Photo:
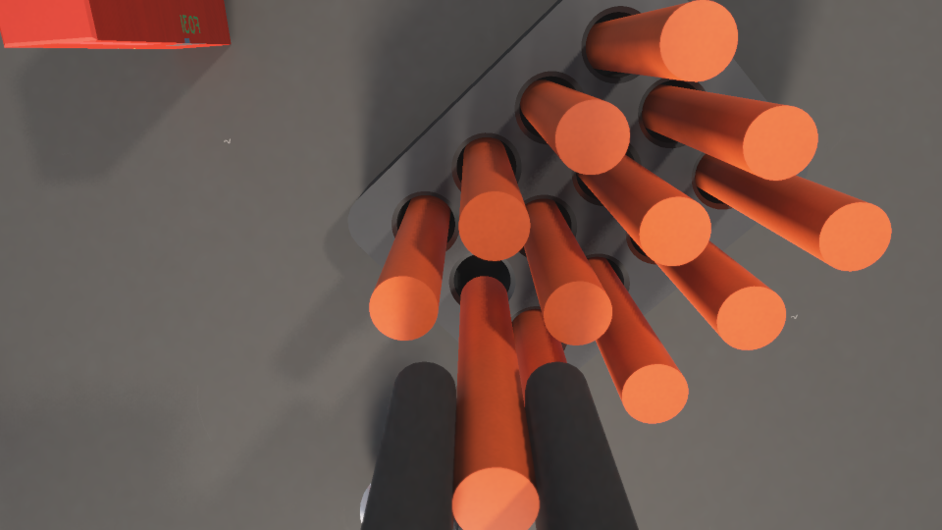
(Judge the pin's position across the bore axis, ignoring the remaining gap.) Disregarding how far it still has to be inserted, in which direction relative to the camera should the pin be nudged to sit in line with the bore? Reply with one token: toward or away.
toward
